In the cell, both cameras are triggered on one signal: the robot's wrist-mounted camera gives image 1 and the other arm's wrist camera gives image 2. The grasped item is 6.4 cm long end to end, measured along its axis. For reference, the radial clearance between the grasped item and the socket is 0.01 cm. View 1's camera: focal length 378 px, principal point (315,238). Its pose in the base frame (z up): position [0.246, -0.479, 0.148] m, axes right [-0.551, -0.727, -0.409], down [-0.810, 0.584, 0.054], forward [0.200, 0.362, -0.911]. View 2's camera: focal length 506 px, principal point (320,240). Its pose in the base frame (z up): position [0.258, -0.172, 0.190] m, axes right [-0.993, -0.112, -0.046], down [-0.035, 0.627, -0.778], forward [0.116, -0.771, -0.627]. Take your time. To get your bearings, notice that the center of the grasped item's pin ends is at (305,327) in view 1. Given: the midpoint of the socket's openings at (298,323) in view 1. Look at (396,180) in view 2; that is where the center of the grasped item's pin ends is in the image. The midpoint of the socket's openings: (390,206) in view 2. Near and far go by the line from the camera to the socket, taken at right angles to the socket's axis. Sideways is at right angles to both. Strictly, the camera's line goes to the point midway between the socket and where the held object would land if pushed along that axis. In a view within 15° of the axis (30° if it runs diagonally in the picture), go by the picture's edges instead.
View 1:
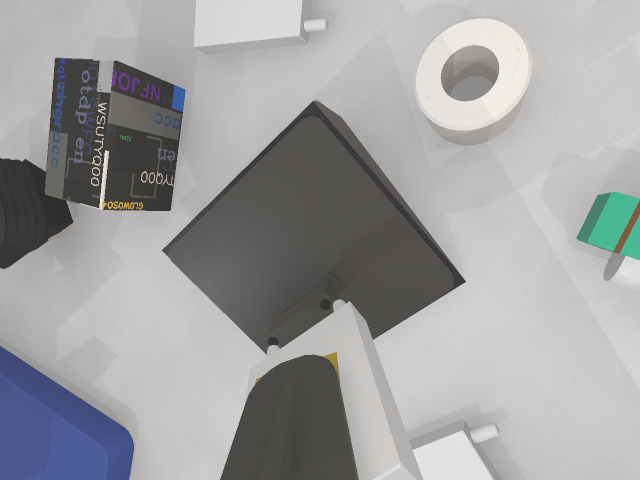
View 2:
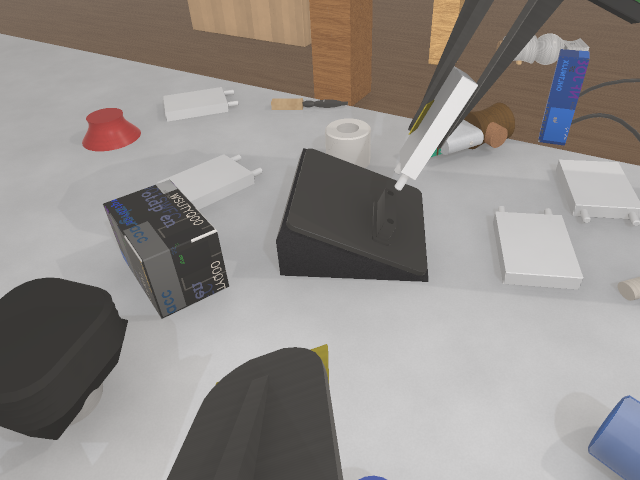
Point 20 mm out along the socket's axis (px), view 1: (285,359)
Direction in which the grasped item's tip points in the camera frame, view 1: [-0.06, -0.32, 0.94]
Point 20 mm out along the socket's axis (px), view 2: (406,178)
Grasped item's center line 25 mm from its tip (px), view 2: (421,142)
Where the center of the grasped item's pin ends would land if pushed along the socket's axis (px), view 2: (387,196)
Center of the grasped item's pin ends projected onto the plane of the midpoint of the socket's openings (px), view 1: (312,308)
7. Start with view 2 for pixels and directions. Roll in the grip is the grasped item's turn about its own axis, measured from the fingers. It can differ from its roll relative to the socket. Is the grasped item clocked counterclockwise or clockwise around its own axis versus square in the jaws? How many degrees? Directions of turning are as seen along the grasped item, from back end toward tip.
15° counterclockwise
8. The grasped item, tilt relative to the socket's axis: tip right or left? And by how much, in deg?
3° left
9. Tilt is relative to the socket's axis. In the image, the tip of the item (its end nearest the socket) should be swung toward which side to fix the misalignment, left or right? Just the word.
right
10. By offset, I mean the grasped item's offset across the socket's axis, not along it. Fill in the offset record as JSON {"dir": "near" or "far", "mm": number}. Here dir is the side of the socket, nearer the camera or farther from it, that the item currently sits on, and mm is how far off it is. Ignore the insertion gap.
{"dir": "far", "mm": 7.9}
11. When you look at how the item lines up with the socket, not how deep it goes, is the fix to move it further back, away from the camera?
No
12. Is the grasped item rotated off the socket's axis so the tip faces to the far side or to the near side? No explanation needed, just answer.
Near side
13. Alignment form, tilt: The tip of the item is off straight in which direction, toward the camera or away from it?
The tip is off straight by 13° toward the camera.
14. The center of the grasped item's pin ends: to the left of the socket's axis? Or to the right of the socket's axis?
Left
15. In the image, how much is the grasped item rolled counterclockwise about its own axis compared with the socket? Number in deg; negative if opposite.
-6
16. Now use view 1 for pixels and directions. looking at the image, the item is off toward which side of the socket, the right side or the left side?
the right side
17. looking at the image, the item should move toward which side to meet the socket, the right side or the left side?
the left side
